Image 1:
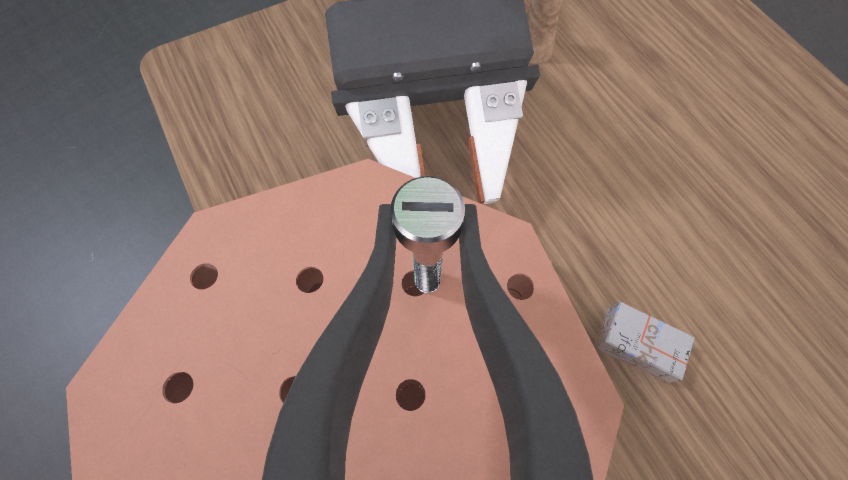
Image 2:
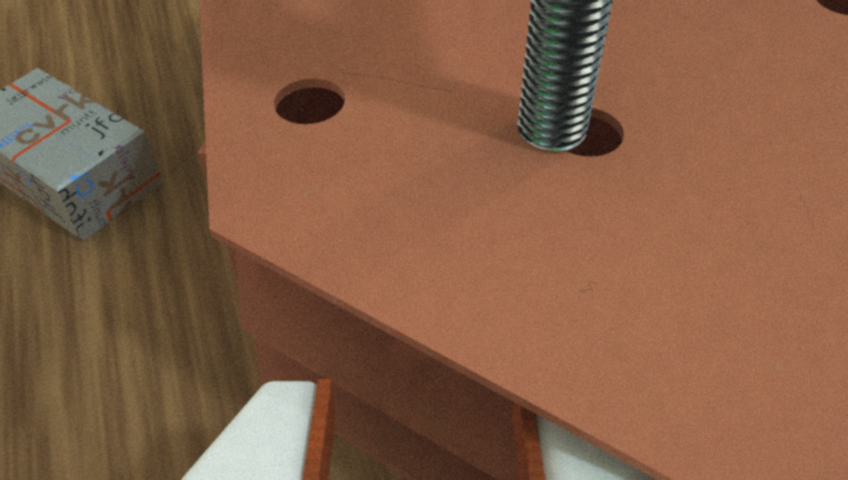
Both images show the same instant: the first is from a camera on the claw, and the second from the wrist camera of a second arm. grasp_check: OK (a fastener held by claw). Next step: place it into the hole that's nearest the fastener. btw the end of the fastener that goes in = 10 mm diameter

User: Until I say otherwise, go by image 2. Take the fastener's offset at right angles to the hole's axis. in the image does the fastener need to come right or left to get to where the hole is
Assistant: right
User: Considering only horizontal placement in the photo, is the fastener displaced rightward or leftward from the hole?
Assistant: It's displaced leftward.
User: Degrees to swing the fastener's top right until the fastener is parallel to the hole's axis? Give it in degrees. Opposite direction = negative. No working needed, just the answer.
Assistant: -0.9
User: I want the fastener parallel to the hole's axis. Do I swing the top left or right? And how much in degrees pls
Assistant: Left, 0.9°
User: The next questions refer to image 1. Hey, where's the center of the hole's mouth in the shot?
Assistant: (415, 283)
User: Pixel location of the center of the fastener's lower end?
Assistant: (427, 281)
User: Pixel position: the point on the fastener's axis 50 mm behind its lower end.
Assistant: (427, 228)
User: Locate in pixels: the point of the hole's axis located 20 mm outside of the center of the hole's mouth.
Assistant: (414, 265)
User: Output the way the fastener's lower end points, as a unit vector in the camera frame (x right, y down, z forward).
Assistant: [0.00, 0.39, 0.92]
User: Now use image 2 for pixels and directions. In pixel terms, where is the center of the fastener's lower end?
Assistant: (551, 130)
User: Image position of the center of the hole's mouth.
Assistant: (586, 131)
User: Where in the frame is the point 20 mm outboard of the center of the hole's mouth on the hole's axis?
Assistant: (607, 7)
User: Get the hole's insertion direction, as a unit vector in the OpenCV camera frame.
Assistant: [0.02, 0.66, 0.75]
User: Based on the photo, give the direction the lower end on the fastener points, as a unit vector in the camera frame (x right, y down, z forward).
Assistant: [0.00, 0.65, 0.76]
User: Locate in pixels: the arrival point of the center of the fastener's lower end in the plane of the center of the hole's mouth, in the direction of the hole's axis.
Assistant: (551, 131)
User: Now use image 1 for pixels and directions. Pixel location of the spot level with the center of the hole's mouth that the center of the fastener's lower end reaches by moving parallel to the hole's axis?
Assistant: (427, 281)
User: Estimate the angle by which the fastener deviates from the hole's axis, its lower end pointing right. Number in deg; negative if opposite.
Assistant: +0.9
